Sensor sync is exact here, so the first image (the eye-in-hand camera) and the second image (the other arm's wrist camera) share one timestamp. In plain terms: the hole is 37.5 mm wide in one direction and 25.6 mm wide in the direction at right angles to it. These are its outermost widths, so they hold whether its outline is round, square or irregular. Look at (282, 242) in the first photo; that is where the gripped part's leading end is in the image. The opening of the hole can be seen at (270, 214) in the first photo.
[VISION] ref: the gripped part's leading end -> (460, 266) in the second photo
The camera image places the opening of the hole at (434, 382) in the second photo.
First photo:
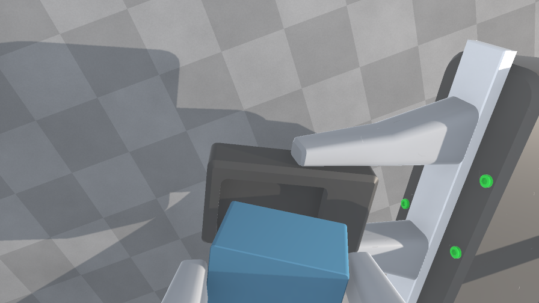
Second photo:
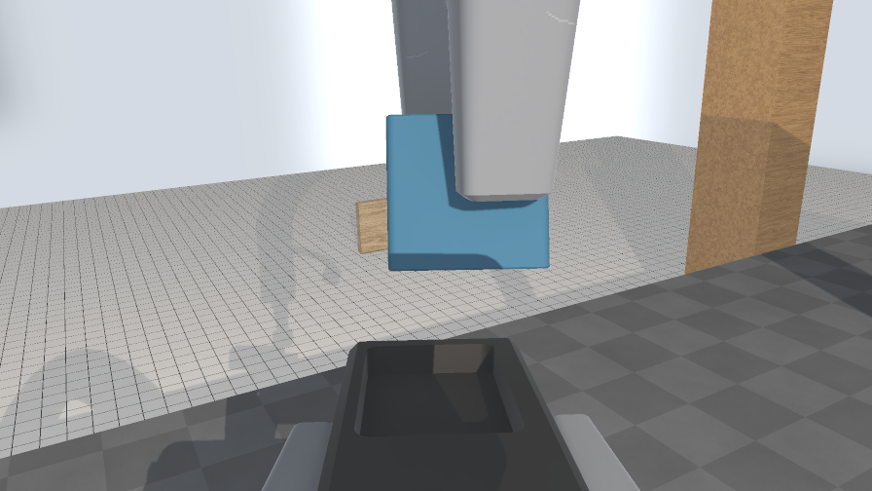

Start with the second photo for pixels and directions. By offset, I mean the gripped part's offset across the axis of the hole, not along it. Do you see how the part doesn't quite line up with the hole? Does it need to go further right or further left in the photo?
It needs to go further left.
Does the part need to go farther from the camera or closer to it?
Farther from the camera, by 1.5 mm.
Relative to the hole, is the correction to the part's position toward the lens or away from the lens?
Away from the lens
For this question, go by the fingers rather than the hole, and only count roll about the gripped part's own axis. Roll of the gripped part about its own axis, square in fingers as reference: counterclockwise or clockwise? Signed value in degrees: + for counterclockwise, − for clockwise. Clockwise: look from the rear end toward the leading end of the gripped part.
-9
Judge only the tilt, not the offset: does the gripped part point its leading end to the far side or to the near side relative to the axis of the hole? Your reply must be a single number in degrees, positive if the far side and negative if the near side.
-12
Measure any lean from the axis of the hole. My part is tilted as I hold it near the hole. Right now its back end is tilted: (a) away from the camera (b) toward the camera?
a
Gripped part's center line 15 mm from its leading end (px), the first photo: (276, 276)
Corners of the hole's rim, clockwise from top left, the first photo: (221, 178), (329, 188), (315, 246), (215, 239)
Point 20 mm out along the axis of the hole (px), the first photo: (274, 251)
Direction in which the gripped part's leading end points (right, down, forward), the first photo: [0.15, -0.40, 0.90]
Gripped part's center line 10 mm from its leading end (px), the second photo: (459, 206)
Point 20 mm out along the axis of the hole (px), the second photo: (433, 271)
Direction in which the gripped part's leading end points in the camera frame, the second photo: [0.02, 1.00, -0.01]
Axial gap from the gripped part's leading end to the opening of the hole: 21.1 mm
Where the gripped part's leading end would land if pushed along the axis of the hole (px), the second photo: (460, 386)
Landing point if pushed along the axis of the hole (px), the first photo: (277, 204)
